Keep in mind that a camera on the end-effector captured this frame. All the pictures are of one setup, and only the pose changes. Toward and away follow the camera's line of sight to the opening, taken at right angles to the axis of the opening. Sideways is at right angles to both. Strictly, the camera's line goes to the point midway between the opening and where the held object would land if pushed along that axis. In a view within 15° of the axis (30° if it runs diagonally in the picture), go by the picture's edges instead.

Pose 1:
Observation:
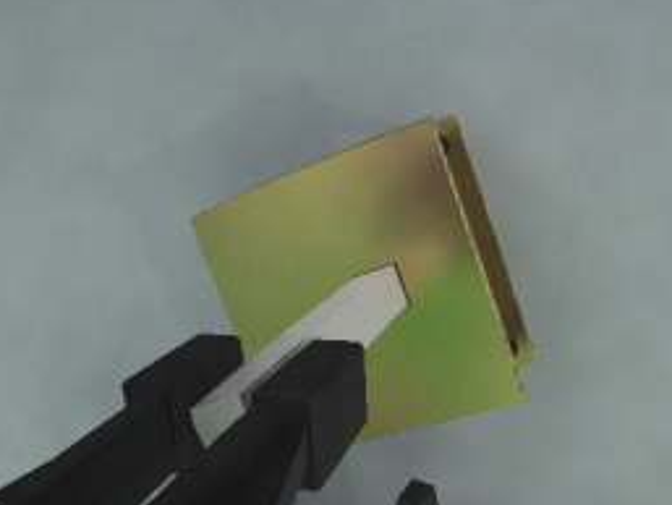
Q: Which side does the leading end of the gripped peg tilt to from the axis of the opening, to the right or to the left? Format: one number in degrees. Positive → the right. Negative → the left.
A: 0.3
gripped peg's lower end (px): [381, 290]

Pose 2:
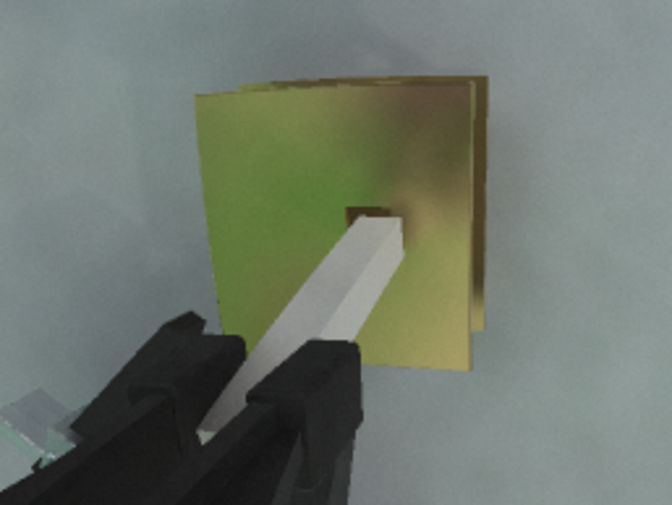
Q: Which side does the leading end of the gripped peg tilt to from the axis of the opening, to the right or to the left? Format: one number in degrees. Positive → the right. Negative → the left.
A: 3.5
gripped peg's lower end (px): [381, 236]

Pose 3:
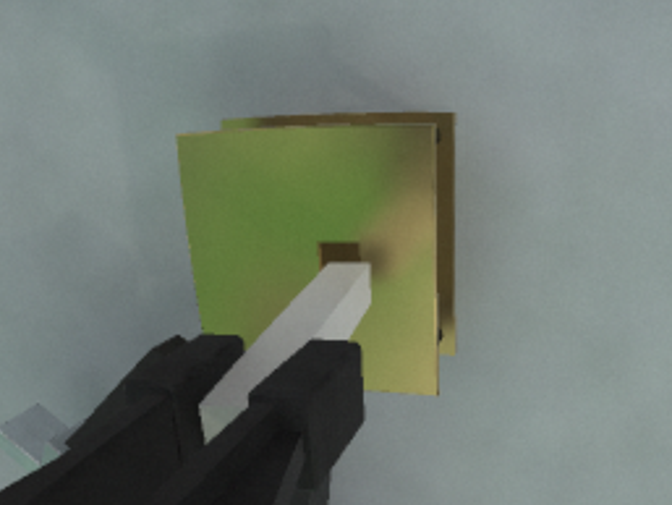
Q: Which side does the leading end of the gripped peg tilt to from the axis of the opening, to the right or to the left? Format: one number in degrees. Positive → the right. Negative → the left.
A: -5.3
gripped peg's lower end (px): [350, 283]

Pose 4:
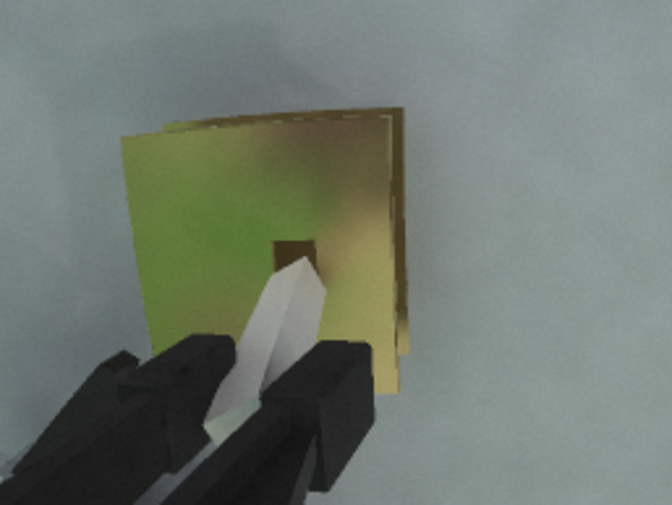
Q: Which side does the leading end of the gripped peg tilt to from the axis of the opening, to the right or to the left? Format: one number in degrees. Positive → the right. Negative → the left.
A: -8.7
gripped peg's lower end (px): [298, 283]

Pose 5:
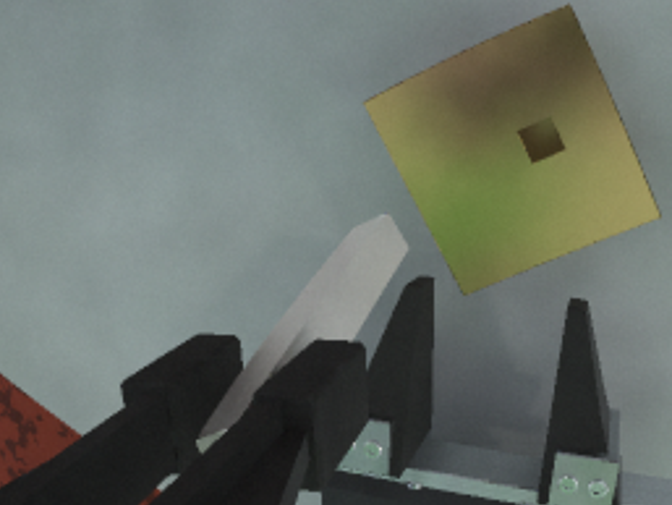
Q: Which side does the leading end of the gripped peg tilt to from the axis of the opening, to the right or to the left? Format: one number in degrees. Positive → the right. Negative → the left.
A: 3.2
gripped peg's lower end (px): [381, 238]

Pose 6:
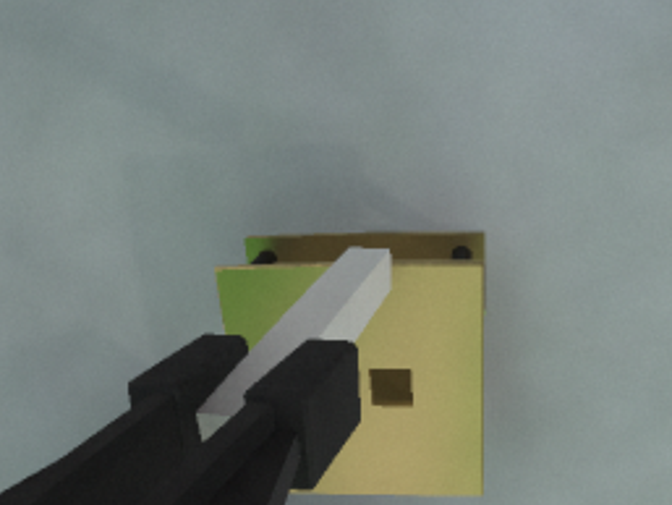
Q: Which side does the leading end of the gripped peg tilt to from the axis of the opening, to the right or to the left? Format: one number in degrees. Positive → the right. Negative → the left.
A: 7.1
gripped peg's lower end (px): [370, 268]

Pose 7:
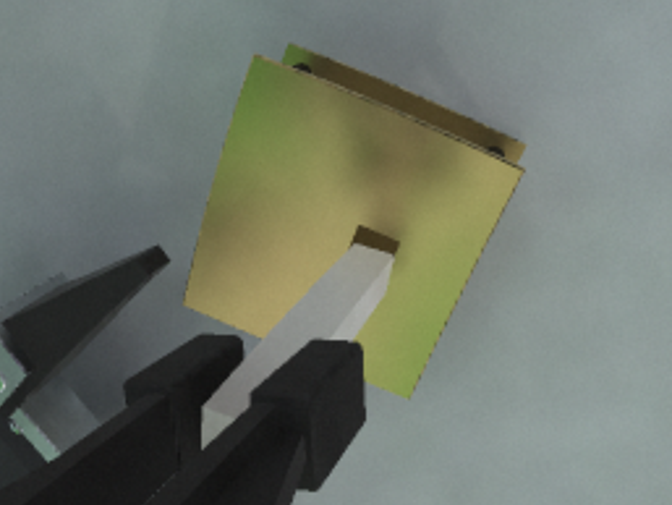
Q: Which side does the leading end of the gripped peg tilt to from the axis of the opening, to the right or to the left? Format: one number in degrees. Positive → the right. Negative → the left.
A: 5.4
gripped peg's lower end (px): [370, 268]

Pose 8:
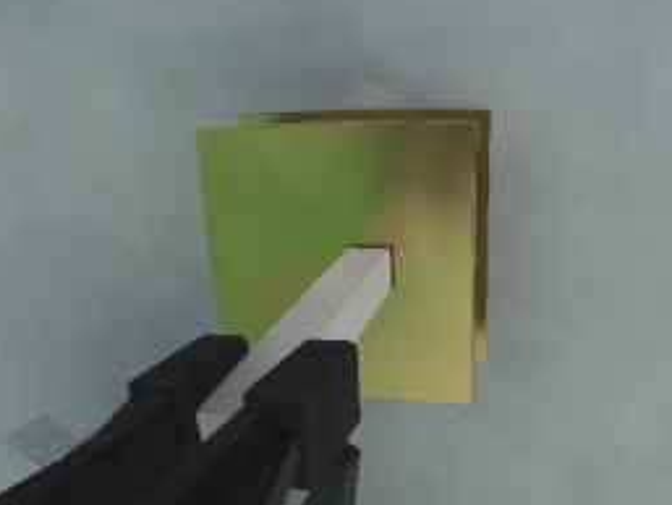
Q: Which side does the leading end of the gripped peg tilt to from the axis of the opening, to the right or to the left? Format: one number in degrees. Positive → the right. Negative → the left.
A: 0.0
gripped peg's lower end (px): [370, 268]
